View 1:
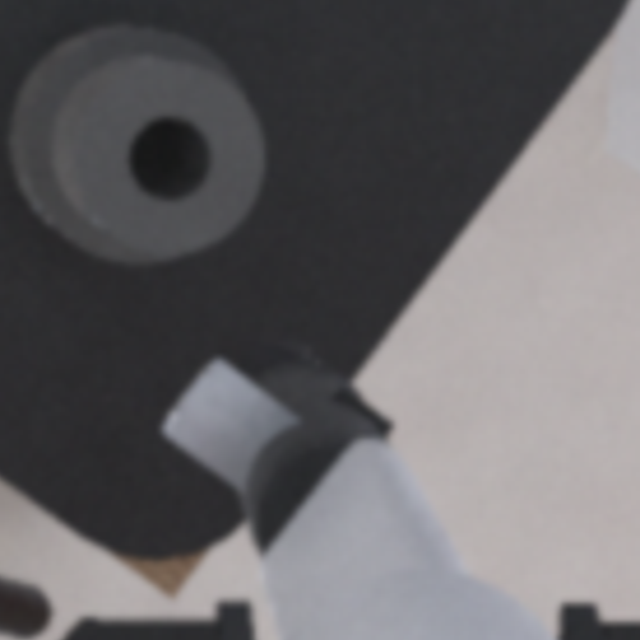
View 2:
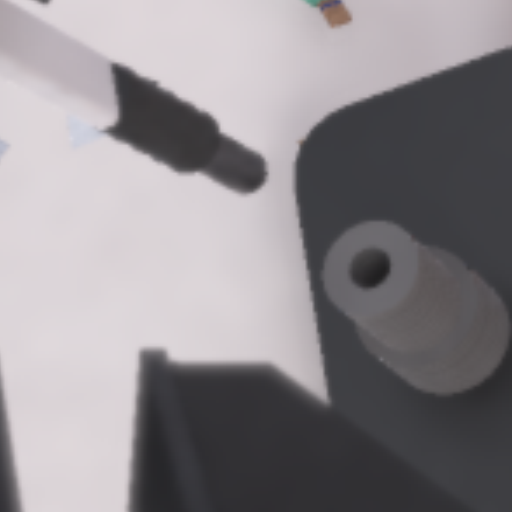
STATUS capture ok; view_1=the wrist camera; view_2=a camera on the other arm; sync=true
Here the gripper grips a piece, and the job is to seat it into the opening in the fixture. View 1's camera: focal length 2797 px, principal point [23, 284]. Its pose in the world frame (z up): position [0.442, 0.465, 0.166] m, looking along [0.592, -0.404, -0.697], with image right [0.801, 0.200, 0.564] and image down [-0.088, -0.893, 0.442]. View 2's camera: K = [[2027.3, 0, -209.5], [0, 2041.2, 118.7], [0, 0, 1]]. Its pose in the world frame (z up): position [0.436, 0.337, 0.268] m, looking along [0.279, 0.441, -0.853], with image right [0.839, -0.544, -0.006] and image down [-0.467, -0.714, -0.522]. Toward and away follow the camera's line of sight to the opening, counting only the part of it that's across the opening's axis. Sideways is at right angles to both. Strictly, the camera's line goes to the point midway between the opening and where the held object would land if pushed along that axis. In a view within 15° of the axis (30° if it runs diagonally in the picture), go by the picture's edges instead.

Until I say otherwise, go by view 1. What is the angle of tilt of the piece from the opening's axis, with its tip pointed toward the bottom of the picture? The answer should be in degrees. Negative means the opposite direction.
-3
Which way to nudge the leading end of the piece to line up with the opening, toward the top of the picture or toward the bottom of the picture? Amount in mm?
up, 9 mm
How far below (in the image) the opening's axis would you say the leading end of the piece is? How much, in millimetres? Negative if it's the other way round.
9
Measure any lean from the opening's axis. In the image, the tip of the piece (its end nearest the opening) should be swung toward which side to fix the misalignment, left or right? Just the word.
left
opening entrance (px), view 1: [169, 158]
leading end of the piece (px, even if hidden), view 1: [278, 383]
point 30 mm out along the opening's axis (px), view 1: [248, 191]
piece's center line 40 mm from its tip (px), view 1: [360, 584]
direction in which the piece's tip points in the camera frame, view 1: [0.01, -0.16, 0.99]
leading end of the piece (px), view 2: [252, 175]
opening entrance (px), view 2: [369, 268]
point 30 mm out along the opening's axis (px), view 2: [262, 177]
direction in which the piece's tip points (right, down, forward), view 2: [0.66, 0.29, 0.70]
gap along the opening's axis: 44 mm
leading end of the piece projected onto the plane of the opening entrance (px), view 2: [415, 312]
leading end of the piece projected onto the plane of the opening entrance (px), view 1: [156, 292]
